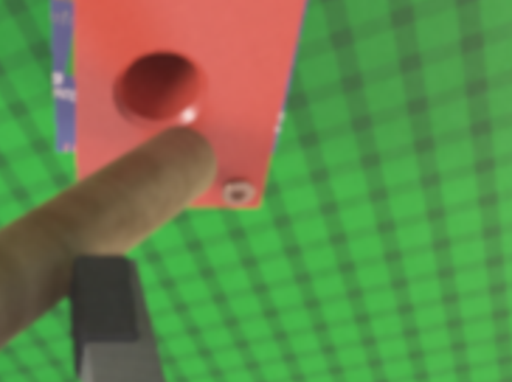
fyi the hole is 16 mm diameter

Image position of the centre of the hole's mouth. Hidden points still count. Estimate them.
(159, 91)

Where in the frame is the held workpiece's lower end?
(181, 163)

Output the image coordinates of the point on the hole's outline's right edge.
(201, 88)

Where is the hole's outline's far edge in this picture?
(161, 124)

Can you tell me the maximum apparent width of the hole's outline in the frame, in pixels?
82 px

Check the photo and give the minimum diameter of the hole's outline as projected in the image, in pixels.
68 px

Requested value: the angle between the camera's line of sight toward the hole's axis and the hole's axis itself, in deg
36°

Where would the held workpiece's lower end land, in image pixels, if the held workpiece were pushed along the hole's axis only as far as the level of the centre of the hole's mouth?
(180, 145)

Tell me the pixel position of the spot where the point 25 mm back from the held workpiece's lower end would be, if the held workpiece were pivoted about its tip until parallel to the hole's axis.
(184, 250)

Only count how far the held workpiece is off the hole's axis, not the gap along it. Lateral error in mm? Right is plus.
4.0 mm

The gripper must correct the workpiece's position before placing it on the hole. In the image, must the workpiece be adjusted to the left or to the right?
To the left

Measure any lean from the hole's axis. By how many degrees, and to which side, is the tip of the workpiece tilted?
27° to the right

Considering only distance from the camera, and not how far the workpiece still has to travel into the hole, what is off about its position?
It is too far from the camera

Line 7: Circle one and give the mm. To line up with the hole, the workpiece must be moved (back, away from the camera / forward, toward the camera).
Forward, toward the camera, 13.7 mm

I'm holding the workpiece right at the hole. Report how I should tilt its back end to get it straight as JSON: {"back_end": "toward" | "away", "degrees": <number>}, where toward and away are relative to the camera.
{"back_end": "away", "degrees": 23}

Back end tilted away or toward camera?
toward
